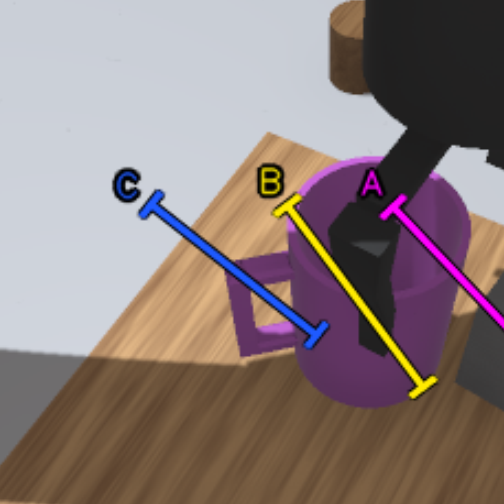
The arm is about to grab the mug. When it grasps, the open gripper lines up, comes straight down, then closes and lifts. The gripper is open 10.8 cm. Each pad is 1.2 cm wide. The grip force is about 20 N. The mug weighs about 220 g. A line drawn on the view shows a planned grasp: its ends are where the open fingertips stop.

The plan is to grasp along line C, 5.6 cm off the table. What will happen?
A finger hits the mug on the way in.
